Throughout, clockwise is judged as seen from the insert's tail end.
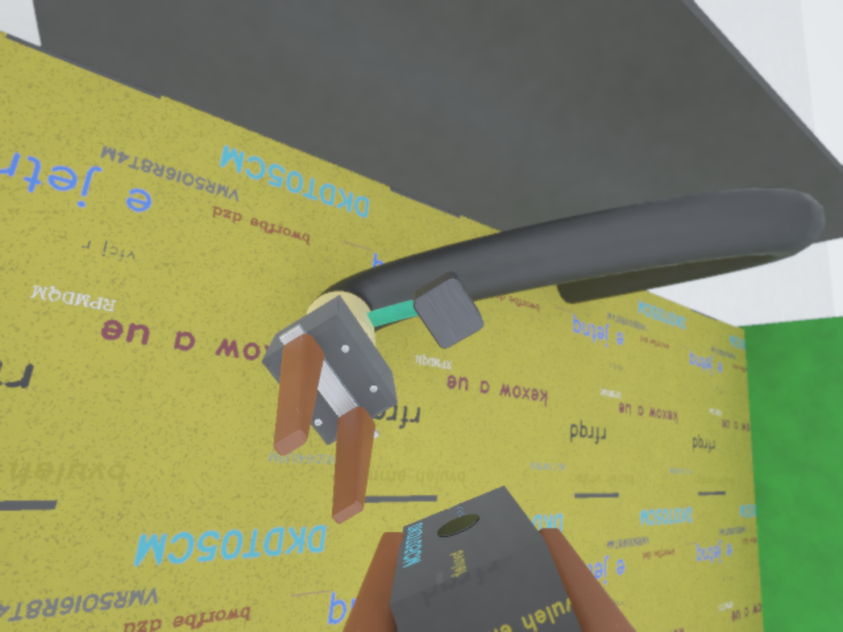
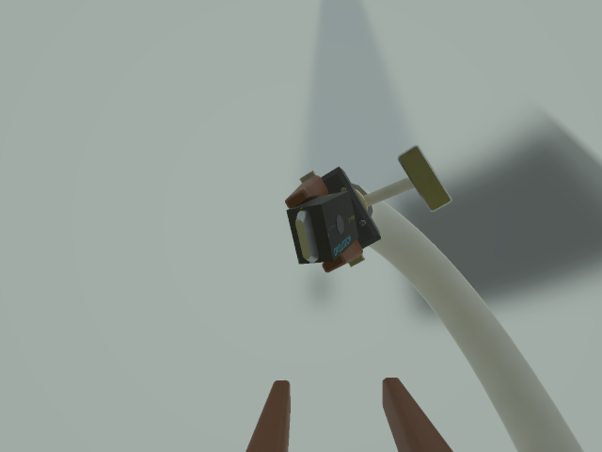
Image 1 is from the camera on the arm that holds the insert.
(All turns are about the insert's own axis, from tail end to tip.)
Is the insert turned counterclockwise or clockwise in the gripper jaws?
counterclockwise

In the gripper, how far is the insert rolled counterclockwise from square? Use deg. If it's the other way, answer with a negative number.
+20
